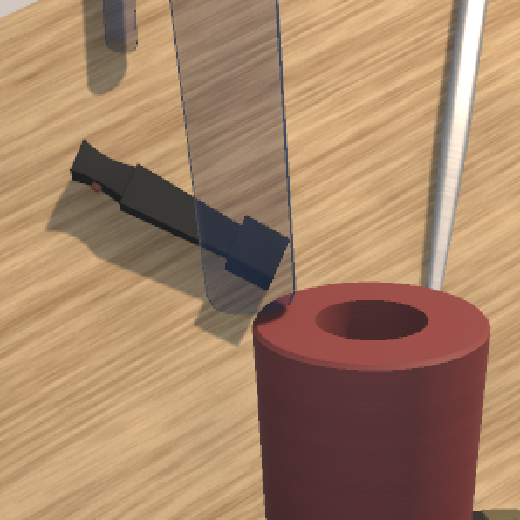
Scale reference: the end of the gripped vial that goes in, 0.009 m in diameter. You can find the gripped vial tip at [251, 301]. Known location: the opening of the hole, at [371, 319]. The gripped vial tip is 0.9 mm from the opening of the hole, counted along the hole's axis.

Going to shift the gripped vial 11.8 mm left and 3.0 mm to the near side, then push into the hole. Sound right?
Not yet. That move goes the wrong way. Move the gripped vial 11.8 mm right and 3.0 mm to the near side. Then slide it straight in.
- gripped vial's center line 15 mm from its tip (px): [236, 132]
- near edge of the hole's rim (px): [375, 340]
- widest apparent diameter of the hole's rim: 113 px
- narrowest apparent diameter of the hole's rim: 40 px
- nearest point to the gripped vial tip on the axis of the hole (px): [371, 310]
